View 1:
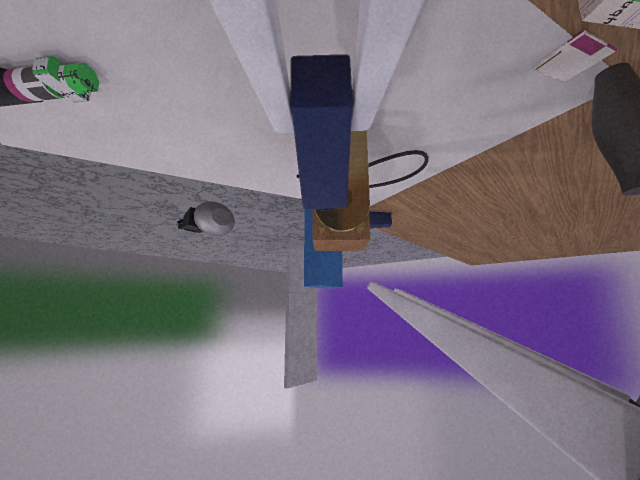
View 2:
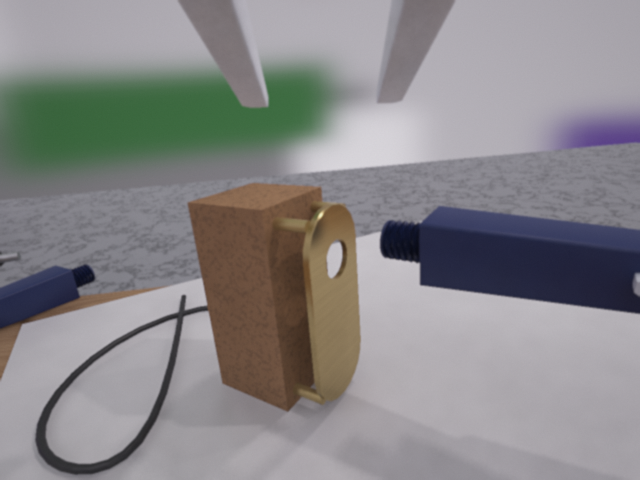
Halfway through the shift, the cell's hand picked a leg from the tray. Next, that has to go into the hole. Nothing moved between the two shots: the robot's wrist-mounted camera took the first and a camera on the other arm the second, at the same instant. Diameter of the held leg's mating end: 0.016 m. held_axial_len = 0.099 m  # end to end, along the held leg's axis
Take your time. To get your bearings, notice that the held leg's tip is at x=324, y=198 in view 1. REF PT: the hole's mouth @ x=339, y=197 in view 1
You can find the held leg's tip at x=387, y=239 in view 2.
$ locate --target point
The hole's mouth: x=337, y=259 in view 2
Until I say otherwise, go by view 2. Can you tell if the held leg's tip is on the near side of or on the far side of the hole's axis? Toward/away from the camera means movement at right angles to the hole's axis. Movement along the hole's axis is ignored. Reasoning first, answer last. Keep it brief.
View 2: tip at x=387, y=239, hole at x=337, y=259
View 1: tip at x=324, y=198, hole at x=339, y=197
Let g be the gap along the axis, d the offset away from view 2's camera, and s the offset downward in view 2
s ≈ -10.9 mm
In view 2 it looks 18.2 mm out along the axis: 0.87 g + 0.49 d + 0.02 s = 18.2
In view 1 it looks -9.1 mm across the axis (right is positive): -0.96 d + 0.29 s = -9.1
Solving: g = 17.7 mm, d = 6.2 mm
Answer: far side
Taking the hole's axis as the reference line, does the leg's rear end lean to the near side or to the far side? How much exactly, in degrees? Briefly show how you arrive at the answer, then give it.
If it were straight, the leg would be seen about 68° from end-on
It's seen about 68° from end-on
Its rear end leans 68 - 68 = 0°
Answer: 0°
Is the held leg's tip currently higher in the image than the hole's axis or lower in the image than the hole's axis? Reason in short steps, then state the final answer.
Tip at x=387, y=239, hole at x=337, y=259
Gap along the axis ≈ 17.6 mm
Pushed straight in, it lands at x=348, y=234
Its miss has a component of 26.4 px toward the top of the picture
Scale that way ≈ 2.42 px/mm
Offset = 26.4 / 2.42 = 10.9 mm
Answer: higher
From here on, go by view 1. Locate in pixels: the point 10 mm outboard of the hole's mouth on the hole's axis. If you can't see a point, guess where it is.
x=340, y=191
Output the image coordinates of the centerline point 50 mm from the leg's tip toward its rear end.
x=323, y=159
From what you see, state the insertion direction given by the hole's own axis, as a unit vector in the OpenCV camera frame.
[0.01, 0.23, 0.97]
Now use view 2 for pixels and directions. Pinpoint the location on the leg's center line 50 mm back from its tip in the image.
x=527, y=256
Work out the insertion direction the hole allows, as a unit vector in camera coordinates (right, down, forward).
[-0.85, -0.12, 0.52]
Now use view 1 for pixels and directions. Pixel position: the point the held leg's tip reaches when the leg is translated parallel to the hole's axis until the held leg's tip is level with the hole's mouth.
x=324, y=208
